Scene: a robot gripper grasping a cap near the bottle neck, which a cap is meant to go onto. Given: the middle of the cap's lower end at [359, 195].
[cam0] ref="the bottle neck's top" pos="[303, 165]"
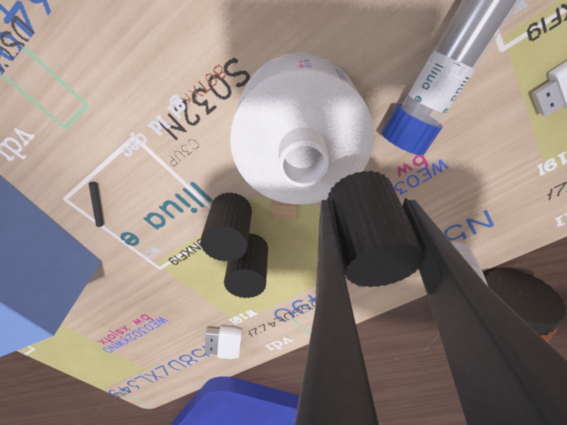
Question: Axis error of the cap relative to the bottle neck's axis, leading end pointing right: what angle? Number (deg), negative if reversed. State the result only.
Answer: -2
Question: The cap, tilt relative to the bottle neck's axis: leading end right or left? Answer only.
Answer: Left
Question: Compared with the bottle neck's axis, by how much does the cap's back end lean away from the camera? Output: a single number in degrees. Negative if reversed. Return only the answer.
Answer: +13
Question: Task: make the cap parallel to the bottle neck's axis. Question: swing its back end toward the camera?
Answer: Yes
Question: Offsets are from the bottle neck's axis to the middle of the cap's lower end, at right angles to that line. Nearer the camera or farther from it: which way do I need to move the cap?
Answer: Nearer the camera.
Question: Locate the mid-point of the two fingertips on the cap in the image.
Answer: [365, 207]
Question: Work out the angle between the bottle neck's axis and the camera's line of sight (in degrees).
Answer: 28°
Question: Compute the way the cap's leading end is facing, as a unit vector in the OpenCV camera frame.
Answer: [-0.09, -0.74, 0.67]
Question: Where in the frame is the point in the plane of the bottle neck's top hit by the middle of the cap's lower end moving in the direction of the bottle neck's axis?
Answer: [356, 187]
